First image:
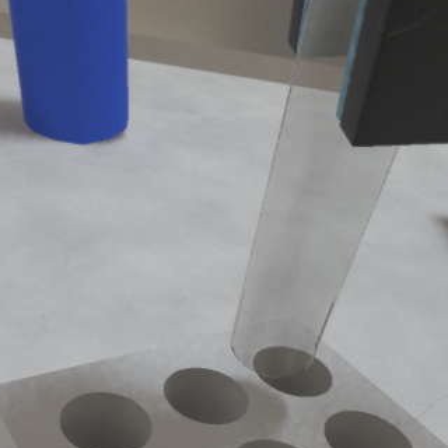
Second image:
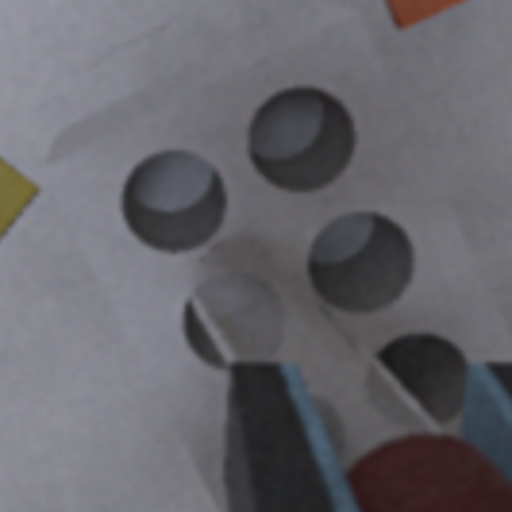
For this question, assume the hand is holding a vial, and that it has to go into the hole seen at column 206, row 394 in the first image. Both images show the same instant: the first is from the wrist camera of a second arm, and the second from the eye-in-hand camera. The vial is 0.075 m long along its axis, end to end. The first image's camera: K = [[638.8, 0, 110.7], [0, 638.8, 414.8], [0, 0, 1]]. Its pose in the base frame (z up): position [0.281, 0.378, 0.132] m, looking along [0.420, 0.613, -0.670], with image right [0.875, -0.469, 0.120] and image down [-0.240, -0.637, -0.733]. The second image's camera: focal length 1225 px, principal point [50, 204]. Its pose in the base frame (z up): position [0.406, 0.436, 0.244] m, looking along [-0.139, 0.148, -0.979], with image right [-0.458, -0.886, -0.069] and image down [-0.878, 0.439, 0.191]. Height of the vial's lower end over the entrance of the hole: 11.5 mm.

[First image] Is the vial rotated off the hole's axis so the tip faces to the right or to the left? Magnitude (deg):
Right, 2°
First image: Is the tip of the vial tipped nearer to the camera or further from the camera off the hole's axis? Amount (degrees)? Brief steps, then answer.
If it were straight, the vial would be seen about 57° from end-on
It's seen about 45° from end-on
Its tail end leans 57 - 45 = 12° nearer to the camera, so its tip points further from the camera
=> Further, 12°
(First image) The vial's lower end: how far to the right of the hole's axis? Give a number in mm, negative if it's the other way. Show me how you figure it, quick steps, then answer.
Tip at [271, 348], hole at [206, 394]
Gap along the axis ≈ 11.5 mm
Pushed straight in, it lands at [253, 396]
Its miss has a component of 45.9 px to the right
Scale that way ≈ 5.31 px/mm
Offset = 45.9 / 5.31 = 8.6 mm
=> 8.6
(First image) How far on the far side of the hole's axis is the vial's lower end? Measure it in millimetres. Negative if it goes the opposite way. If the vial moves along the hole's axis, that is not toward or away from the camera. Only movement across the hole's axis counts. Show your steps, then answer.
The first image: tip at [271, 348], hole at [206, 394]
The second image: tip at [238, 282], hole at [234, 322]
Let g be the gap along the axis, d the offset away from the first image's camera, and s the offset to the right in the first image
s ≈ 8.6 mm
In the first image it looks 11.2 mm out along the axis: 0.78 g + 0.62 d - 0.03 s = 11.2
In the second image it looks 2.1 mm across the axis (right is positive): -0.8 d + 0.59 s = 2.1
Solving: g = 11.7 mm, d = 3.7 mm
=> 3.7
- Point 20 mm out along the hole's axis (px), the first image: [232, 305]
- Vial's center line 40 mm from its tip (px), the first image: [338, 138]
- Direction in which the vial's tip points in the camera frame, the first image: [-0.01, 0.60, 0.80]
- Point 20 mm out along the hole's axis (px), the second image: [245, 362]
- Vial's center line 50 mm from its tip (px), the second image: [361, 445]
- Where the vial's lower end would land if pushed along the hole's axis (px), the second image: [232, 264]
